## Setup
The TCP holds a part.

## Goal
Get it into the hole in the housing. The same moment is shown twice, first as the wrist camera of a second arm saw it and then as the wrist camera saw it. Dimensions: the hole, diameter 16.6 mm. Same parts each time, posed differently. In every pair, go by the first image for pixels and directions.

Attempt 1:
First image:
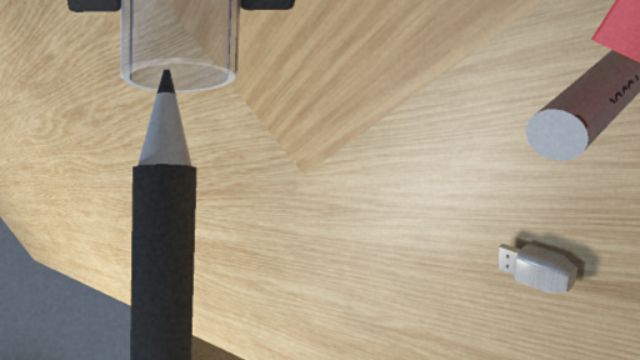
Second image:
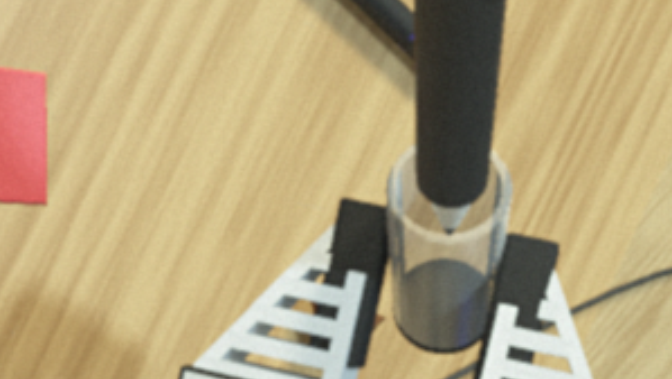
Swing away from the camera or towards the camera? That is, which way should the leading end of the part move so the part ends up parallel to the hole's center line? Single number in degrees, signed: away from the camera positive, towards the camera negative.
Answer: 0

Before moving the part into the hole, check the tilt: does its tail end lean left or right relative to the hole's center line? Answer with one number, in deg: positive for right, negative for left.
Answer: 0

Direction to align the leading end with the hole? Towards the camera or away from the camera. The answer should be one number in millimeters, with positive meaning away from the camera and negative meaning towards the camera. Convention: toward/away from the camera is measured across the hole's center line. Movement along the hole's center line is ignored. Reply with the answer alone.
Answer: 8.5

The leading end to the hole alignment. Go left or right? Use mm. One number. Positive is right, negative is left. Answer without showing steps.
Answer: 1.9

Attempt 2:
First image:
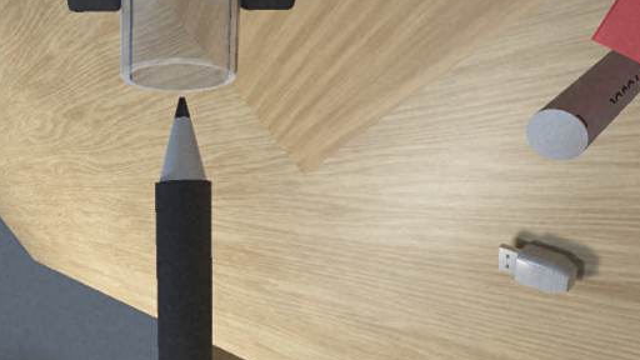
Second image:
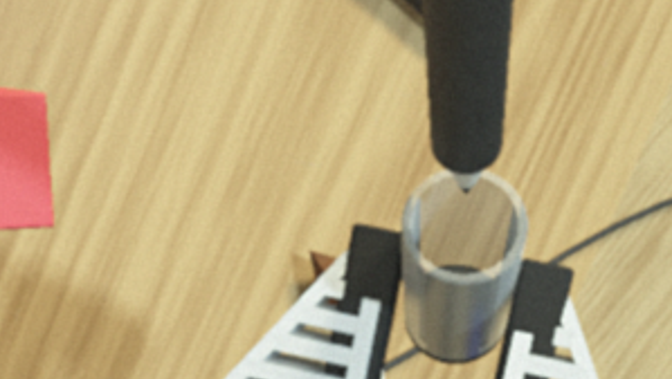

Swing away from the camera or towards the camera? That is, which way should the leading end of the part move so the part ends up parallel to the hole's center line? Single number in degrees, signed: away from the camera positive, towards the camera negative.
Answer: -1

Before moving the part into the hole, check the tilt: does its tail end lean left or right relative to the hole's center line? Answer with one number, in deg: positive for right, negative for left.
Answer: 2

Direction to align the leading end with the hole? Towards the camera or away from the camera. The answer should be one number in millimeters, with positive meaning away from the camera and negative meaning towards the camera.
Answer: -4.5

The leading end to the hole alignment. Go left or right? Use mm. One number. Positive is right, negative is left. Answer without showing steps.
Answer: -0.7

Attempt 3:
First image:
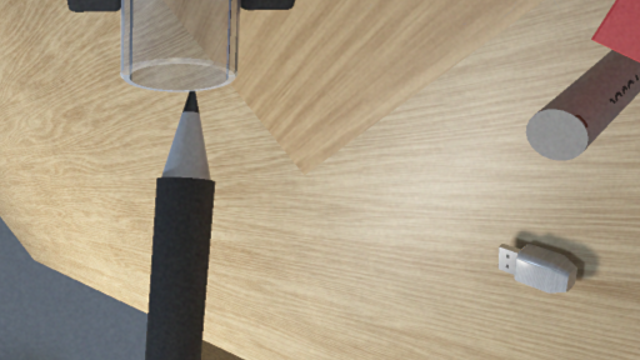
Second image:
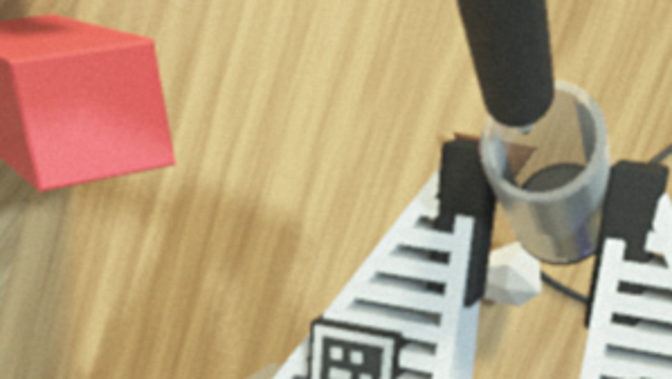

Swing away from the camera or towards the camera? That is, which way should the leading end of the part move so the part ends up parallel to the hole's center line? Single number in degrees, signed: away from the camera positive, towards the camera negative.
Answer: 1

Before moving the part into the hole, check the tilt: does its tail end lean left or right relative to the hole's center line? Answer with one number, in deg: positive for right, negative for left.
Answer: -3

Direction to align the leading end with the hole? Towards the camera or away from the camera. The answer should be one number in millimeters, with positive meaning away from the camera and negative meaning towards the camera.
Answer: -0.4

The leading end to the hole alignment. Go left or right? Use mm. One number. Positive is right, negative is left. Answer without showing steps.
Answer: -2.4

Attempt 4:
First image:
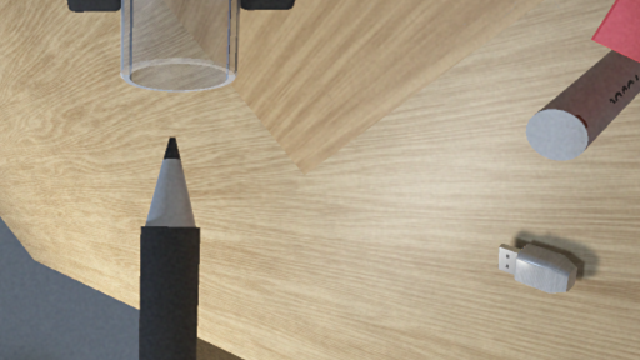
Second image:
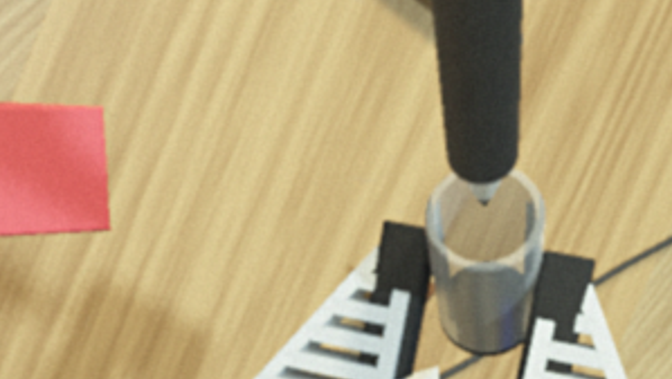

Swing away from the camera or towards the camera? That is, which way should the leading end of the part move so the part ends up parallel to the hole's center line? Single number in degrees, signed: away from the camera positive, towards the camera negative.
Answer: 0

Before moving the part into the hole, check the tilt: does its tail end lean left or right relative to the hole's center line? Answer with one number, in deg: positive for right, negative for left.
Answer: 0

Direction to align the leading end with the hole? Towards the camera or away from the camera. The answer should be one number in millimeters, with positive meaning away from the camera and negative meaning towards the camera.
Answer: 3.1

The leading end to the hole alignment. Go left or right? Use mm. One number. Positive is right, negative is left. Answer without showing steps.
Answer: 0.8

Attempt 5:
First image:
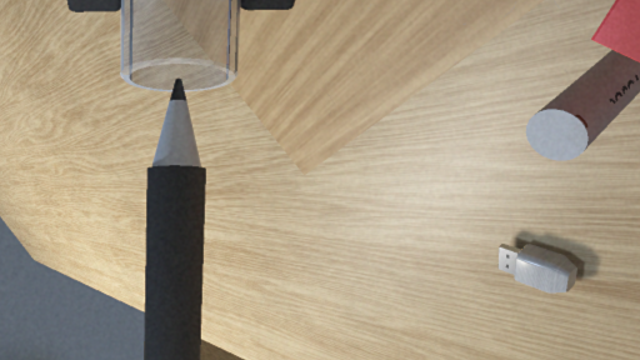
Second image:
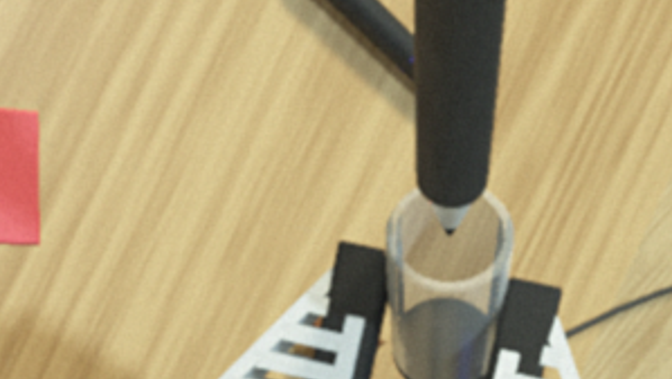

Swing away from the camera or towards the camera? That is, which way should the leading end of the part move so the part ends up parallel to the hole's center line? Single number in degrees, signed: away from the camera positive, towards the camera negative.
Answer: 0

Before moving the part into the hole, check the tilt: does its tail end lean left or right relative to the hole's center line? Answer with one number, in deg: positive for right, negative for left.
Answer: 0

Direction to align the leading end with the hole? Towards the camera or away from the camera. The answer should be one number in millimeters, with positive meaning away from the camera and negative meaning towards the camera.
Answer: 0.0

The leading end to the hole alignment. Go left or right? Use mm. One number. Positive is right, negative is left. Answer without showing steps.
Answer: 0.0
